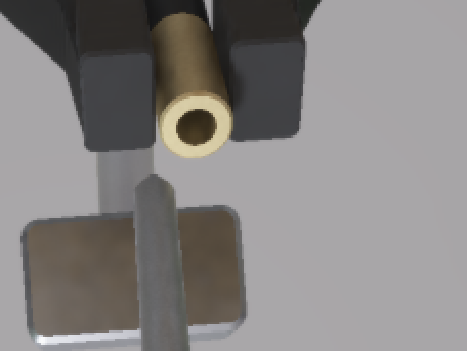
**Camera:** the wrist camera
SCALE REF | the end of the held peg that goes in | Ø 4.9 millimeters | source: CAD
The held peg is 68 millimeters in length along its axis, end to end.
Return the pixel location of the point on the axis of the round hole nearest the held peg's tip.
(207, 180)

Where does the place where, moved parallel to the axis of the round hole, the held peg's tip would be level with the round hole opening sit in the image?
(144, 127)

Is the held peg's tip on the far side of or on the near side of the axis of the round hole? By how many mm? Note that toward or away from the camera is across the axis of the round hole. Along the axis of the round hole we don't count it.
near side, 1.5 mm

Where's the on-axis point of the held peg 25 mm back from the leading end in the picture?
(163, 321)

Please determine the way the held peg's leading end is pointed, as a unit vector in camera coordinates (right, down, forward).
[-0.01, -0.73, 0.68]

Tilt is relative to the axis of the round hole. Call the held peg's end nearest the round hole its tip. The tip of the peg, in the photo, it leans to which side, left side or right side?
right

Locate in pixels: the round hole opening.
(196, 127)

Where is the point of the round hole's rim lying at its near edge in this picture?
(193, 109)

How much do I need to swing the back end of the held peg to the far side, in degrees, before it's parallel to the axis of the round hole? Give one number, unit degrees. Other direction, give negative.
0

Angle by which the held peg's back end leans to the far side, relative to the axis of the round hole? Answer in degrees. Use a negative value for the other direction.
0

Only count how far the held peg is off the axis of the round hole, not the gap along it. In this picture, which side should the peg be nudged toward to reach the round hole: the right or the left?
It should be nudged toward the right.

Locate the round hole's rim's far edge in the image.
(199, 144)
